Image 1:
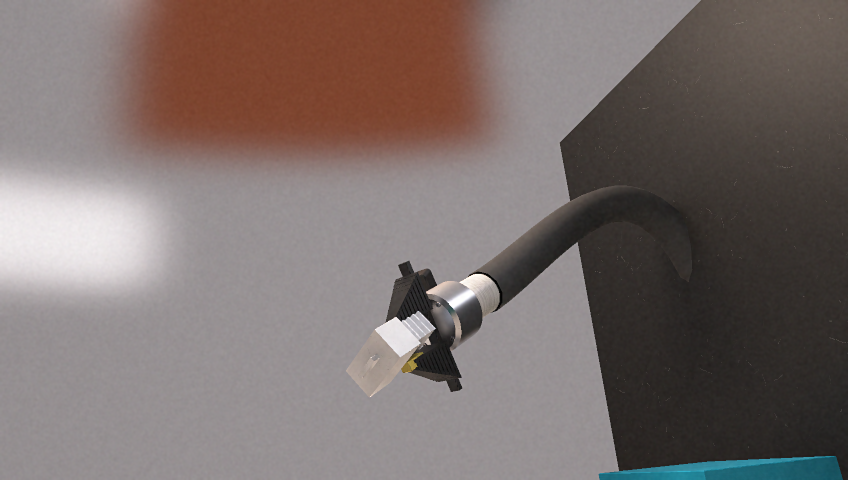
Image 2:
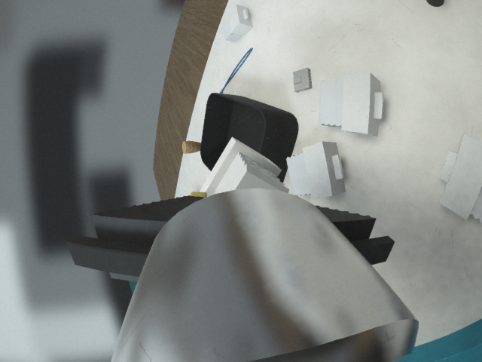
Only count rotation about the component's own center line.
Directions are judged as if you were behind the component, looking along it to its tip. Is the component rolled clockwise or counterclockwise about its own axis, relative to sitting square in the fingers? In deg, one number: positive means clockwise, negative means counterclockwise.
28

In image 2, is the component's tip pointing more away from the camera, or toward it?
away

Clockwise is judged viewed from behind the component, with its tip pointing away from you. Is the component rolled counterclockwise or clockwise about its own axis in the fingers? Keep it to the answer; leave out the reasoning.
clockwise
